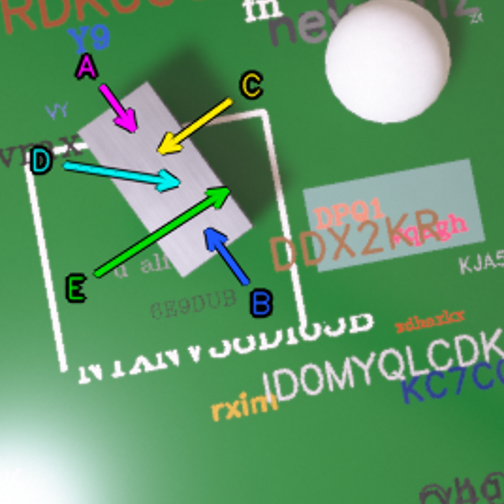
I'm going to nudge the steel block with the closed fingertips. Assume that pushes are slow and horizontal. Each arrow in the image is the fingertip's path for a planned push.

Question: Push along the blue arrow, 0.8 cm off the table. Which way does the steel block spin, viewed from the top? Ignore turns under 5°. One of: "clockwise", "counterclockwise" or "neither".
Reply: neither

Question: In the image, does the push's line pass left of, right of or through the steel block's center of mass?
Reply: Through it

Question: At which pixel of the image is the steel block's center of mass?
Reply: [169, 180]

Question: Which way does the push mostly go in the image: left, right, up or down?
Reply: up

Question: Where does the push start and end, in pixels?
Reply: From [245, 282] to [208, 231]
